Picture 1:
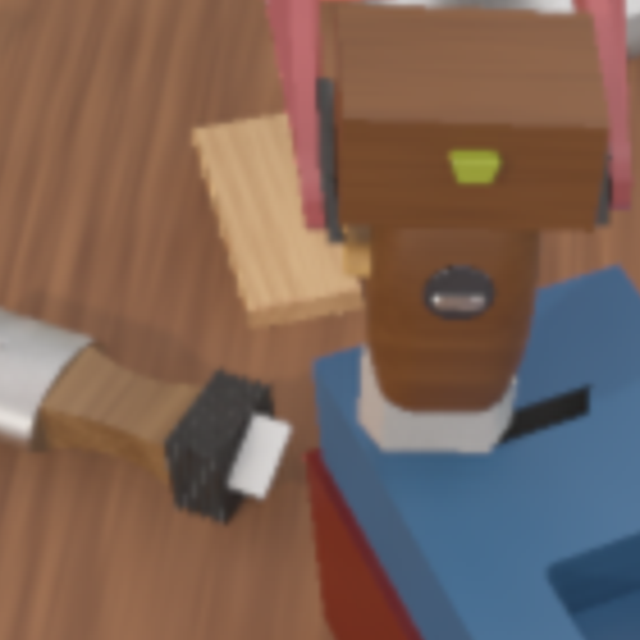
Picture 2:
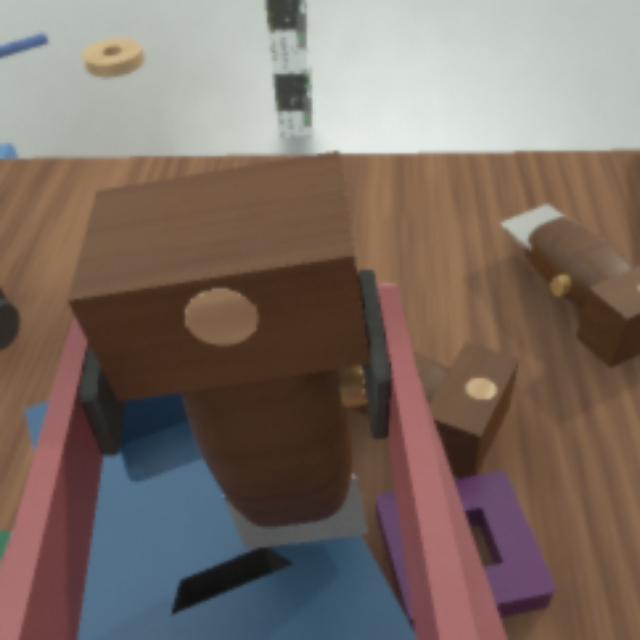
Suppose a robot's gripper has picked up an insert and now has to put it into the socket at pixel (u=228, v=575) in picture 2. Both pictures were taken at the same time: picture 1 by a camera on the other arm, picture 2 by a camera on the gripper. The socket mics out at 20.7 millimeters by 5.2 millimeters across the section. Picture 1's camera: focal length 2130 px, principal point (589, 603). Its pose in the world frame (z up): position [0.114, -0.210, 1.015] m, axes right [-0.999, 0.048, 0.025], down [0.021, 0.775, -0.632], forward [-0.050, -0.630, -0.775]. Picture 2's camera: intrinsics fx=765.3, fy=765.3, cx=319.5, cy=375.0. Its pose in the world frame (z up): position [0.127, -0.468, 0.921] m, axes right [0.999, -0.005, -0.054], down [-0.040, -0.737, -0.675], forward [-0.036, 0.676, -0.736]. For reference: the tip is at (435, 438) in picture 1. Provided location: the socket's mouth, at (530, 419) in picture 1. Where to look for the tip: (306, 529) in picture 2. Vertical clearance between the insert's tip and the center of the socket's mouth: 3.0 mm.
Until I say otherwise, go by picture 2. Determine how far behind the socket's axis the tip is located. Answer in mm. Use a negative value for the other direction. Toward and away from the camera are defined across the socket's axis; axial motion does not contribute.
3.2
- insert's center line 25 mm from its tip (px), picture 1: (449, 299)
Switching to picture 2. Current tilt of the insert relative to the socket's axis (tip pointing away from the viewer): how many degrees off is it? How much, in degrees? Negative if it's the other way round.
-3
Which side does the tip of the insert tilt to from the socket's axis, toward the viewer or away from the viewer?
toward
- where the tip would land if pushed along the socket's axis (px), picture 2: (307, 539)
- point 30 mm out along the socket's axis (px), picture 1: (531, 248)
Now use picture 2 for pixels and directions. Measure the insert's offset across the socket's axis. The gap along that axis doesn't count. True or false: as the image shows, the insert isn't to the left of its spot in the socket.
True
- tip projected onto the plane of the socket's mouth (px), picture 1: (436, 454)
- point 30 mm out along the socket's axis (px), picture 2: (195, 465)
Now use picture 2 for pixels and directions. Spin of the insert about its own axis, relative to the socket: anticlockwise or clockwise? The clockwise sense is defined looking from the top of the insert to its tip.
clockwise
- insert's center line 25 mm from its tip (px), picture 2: (276, 431)
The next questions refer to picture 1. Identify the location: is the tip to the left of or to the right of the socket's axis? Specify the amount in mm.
12.6 mm left
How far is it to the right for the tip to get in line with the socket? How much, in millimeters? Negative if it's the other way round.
12.6
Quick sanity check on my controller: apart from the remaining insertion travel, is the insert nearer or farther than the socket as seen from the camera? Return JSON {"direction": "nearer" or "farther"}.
{"direction": "nearer"}
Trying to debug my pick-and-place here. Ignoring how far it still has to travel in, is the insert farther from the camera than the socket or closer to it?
Closer
